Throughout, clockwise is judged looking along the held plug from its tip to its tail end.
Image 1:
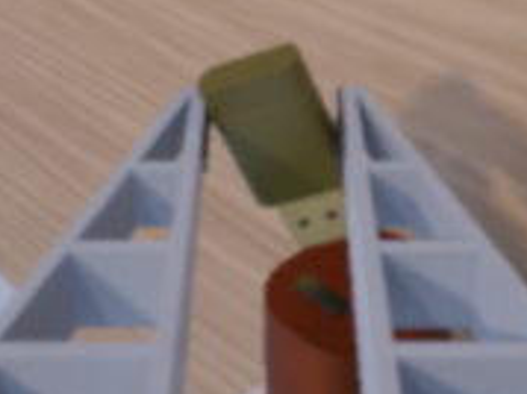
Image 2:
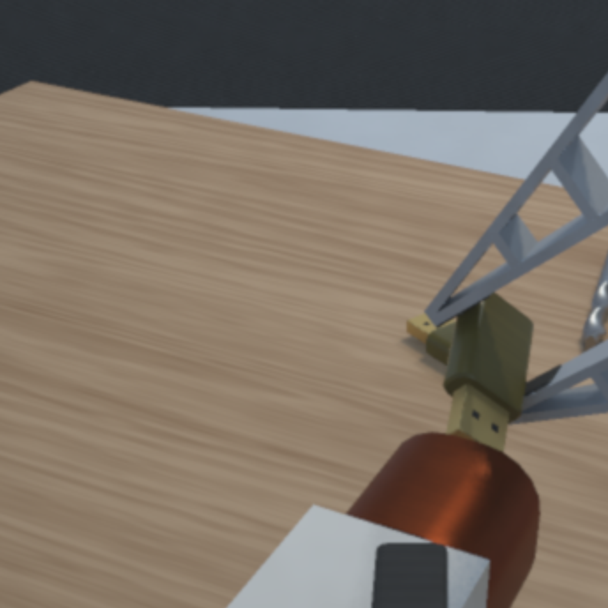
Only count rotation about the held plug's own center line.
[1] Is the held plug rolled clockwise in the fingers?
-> no
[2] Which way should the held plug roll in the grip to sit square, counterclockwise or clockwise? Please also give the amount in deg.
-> 3.3° clockwise
